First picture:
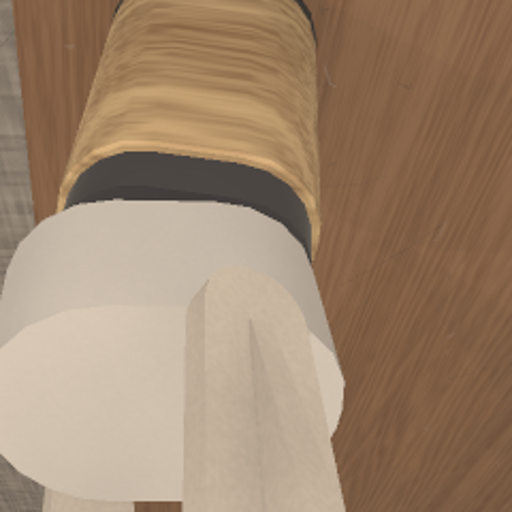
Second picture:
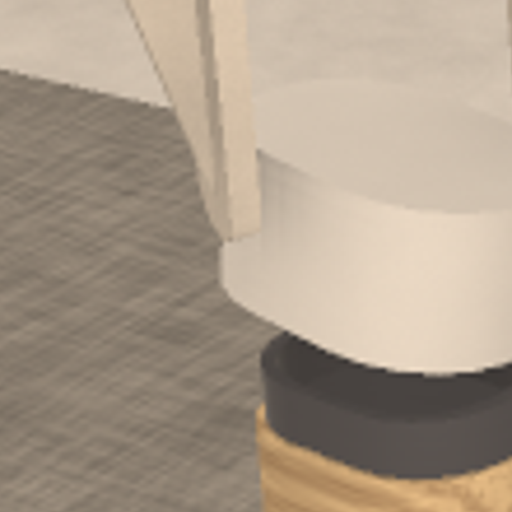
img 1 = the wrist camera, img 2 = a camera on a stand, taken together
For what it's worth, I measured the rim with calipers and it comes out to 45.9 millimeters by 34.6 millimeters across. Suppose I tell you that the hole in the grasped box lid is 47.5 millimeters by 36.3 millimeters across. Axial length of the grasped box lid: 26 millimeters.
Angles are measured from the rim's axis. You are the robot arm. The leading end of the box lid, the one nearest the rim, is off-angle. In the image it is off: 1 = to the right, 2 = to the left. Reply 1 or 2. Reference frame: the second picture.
2

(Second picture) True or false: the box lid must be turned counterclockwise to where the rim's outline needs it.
False

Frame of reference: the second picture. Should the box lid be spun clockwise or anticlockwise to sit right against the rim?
clockwise

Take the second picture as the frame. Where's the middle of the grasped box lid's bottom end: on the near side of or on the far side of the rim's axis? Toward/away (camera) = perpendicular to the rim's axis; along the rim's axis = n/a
Far side

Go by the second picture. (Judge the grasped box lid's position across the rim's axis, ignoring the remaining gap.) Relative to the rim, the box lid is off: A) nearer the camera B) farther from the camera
B

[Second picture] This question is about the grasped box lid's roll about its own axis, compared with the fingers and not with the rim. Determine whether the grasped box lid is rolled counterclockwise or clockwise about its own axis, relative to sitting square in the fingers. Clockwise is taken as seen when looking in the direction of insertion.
Counterclockwise
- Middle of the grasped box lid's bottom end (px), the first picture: (160,308)
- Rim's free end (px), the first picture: (181,272)
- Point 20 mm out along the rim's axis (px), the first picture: (170,355)
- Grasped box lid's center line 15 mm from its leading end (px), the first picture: (162,367)
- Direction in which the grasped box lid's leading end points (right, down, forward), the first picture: [-0.03, -0.73, 0.68]
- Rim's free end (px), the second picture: (401,360)
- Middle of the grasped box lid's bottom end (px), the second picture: (384,300)
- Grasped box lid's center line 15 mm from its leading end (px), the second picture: (394,211)
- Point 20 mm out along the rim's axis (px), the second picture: (392,241)
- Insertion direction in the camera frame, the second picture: [0.06, 0.91, 0.41]
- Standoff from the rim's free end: 9 mm
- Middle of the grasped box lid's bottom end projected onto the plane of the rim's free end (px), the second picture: (388,356)
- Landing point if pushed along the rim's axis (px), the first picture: (166,271)
